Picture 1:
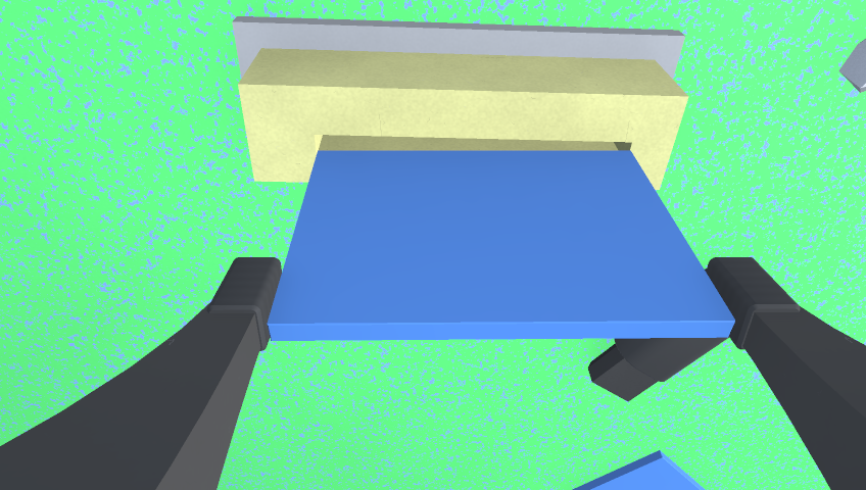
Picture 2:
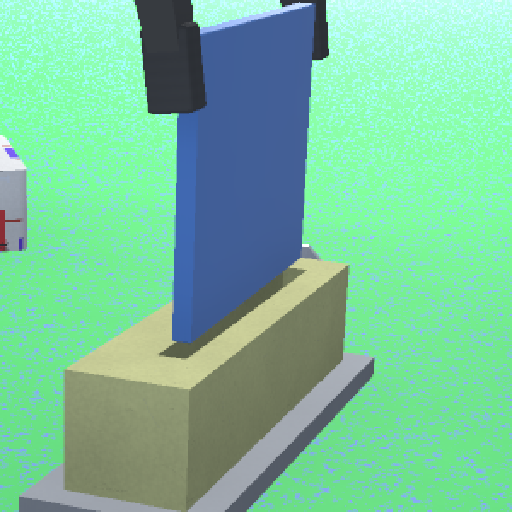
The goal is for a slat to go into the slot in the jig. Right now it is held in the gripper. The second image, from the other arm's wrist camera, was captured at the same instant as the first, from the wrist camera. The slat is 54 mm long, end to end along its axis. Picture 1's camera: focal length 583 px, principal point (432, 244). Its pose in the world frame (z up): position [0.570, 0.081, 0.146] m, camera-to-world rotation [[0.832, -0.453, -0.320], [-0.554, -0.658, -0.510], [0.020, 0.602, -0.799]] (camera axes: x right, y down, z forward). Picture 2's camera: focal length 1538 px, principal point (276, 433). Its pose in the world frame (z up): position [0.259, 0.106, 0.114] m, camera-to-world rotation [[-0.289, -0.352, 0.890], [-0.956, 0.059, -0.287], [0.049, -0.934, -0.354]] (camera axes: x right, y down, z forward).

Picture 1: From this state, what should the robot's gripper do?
It's lined up and straight, so slide it straight in.

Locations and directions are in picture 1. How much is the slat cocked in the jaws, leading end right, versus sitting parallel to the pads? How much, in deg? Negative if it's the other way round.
0
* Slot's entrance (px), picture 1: (473, 149)
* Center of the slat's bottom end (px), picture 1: (474, 157)
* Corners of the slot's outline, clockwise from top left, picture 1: (314, 134), (632, 142), (626, 164), (316, 157)
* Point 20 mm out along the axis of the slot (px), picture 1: (481, 196)
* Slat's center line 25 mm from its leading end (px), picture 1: (484, 220)
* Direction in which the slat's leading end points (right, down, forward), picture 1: [-0.02, -0.60, 0.80]
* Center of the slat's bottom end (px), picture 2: (243, 295)
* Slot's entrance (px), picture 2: (240, 308)
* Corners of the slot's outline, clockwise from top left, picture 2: (157, 355), (283, 266), (307, 269), (185, 359)
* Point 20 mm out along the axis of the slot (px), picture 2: (244, 210)
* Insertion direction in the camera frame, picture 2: [-0.05, 0.93, 0.35]
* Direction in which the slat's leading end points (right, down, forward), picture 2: [-0.05, 0.93, 0.35]
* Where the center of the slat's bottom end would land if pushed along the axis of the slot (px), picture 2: (242, 308)
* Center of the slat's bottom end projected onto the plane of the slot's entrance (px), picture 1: (473, 151)
